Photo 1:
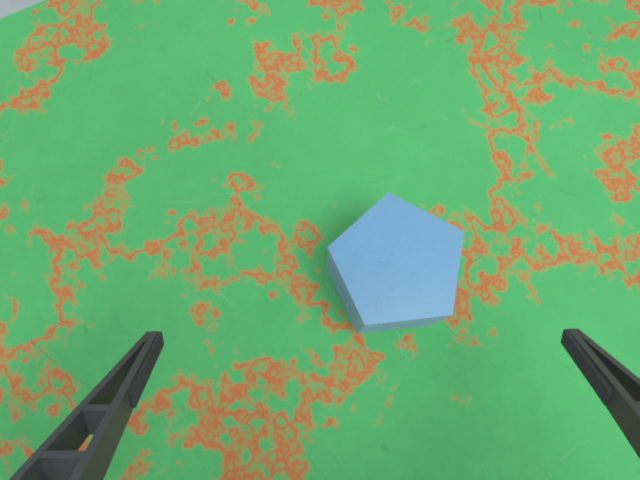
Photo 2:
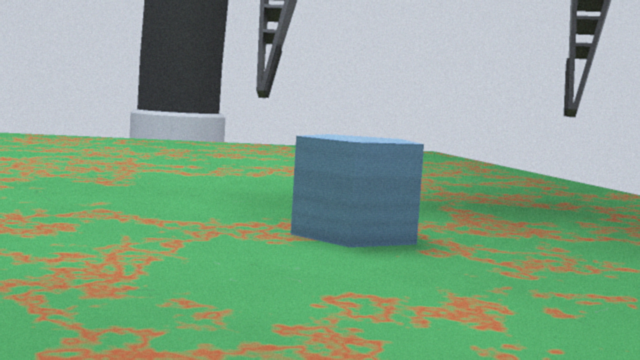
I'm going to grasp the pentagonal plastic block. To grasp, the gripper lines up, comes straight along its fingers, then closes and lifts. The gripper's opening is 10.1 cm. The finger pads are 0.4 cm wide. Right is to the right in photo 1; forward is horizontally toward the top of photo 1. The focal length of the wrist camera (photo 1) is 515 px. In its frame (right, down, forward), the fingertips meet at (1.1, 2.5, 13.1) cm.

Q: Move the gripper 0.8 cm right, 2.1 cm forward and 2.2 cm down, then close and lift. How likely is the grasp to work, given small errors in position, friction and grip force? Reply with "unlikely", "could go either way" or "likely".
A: likely
